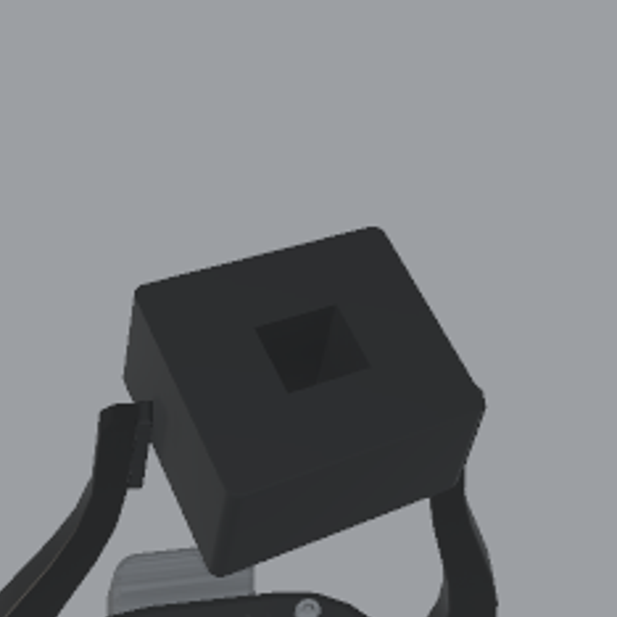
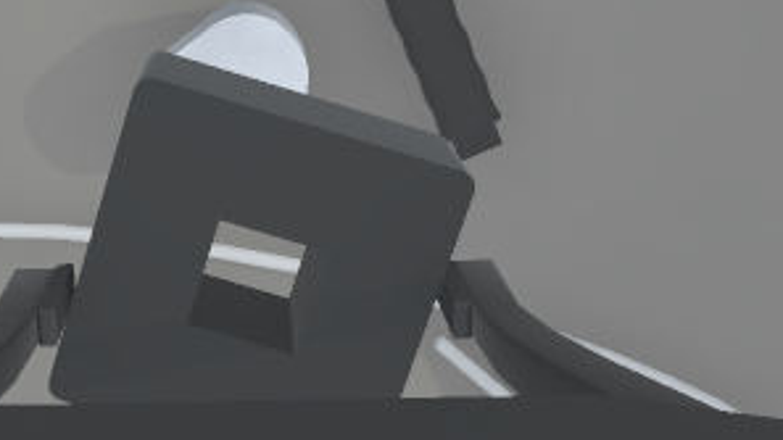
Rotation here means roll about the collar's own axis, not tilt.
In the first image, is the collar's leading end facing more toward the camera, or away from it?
Toward
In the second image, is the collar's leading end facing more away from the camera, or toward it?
Away
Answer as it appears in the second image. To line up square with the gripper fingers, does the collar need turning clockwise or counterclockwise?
Counterclockwise
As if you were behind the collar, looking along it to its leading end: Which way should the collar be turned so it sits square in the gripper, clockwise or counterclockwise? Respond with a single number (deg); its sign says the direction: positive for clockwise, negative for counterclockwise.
-18
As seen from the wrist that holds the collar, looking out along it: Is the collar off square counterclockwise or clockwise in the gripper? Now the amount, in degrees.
Clockwise, 18°
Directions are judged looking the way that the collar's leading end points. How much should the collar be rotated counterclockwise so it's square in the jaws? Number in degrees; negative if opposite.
+18
